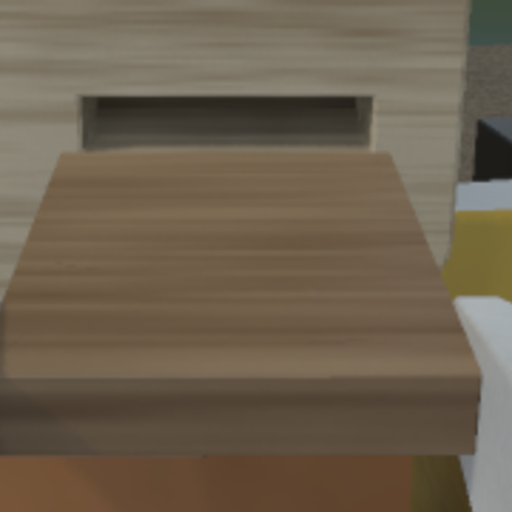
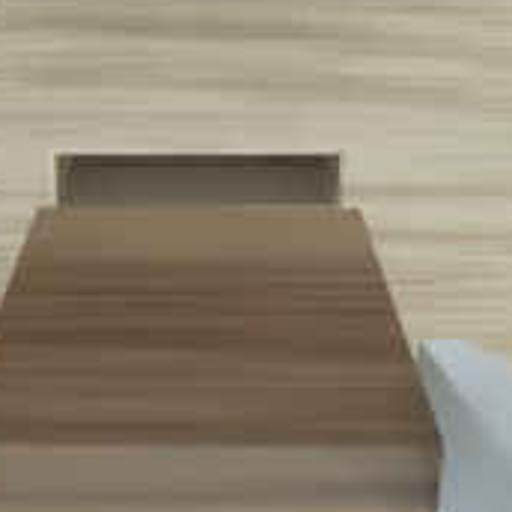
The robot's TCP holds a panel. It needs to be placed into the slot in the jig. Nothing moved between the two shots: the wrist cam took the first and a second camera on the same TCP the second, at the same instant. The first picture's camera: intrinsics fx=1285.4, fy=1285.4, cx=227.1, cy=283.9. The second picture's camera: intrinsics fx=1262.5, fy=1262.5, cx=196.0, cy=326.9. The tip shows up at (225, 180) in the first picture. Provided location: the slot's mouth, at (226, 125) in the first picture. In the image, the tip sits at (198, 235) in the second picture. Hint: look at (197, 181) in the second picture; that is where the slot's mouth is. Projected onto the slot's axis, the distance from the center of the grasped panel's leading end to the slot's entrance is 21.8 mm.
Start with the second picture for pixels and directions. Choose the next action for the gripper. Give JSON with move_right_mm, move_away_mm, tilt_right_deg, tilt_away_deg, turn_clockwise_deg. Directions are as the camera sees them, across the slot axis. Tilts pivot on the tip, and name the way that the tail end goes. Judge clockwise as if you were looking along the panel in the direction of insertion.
{"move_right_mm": -0.2, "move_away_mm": 0.1, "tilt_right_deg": 0, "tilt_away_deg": 0, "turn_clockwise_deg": 0}
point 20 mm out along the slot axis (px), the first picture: (227, 174)
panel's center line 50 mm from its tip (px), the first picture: (227, 382)
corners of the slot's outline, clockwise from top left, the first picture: (80, 97), (373, 97), (371, 153), (82, 153)
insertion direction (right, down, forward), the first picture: [0.00, -0.39, 0.92]
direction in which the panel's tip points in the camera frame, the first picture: [-0.01, -0.39, 0.92]
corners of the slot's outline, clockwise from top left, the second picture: (53, 153), (340, 154), (338, 208), (55, 207)
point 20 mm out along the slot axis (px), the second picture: (196, 231)
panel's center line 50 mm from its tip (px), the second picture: (196, 447)
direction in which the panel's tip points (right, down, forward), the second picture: [0.01, -0.40, 0.92]
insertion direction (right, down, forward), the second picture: [0.00, -0.40, 0.92]
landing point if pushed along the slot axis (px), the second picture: (198, 180)
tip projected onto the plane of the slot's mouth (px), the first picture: (225, 126)

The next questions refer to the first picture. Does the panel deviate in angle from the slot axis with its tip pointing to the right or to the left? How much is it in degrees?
0°

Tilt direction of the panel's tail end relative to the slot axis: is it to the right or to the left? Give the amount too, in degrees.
0°
